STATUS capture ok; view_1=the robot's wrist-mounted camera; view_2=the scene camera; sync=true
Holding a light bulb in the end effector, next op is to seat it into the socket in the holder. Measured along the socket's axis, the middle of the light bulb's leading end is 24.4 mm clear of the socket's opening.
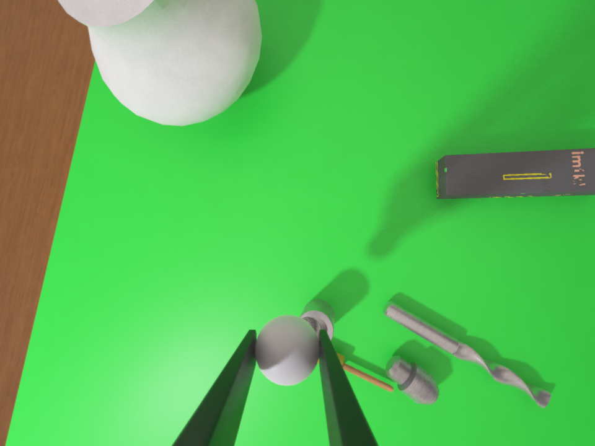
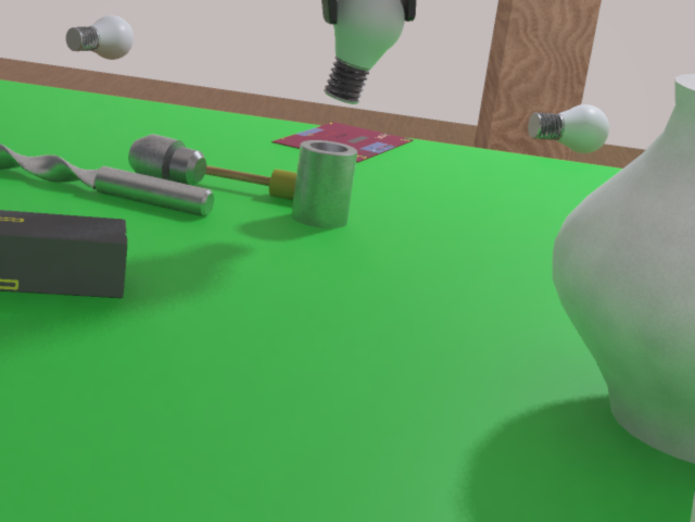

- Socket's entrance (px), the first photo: [314, 329]
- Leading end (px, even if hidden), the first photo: [309, 330]
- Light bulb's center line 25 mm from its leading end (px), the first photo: [295, 341]
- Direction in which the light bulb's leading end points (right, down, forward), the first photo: [0.33, 0.12, 0.94]
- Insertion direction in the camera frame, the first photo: [0.15, 0.04, 0.99]
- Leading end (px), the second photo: [341, 97]
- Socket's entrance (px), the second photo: [329, 147]
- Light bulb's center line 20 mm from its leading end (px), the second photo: [356, 54]
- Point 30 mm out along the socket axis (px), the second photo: [337, 81]
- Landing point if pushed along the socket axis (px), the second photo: [333, 151]
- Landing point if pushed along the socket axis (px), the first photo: [313, 318]

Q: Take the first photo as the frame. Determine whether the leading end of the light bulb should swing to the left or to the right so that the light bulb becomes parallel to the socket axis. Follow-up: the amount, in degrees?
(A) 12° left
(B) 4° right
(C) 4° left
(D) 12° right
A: A

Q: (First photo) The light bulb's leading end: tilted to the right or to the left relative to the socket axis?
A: Right

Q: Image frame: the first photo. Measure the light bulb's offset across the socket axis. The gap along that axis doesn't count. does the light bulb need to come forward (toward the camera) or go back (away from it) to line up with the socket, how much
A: back, 7 mm

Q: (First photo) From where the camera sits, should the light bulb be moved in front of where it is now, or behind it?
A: behind

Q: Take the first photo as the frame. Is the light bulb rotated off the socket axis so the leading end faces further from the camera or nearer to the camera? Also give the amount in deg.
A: 1° further

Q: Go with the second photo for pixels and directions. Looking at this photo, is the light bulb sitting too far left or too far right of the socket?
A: It's sitting too far right.

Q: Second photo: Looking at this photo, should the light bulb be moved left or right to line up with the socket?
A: It should be moved left.
